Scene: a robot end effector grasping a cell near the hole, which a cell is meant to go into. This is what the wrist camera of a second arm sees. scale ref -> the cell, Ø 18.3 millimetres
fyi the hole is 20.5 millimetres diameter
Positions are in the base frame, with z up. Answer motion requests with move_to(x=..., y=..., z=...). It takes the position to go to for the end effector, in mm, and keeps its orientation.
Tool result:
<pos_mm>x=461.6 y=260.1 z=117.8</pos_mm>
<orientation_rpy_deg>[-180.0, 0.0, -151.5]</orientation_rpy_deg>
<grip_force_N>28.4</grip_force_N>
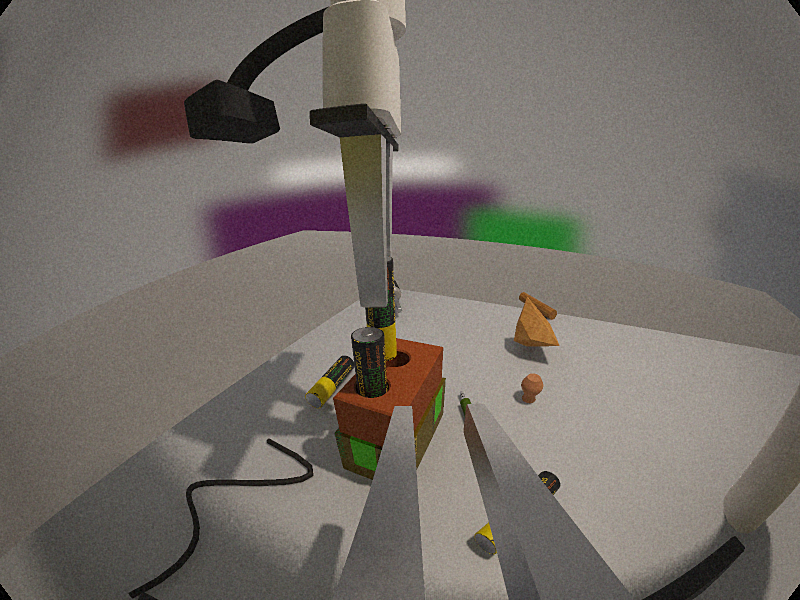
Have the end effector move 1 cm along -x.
move_to(x=451.6, y=260.1, z=117.8)
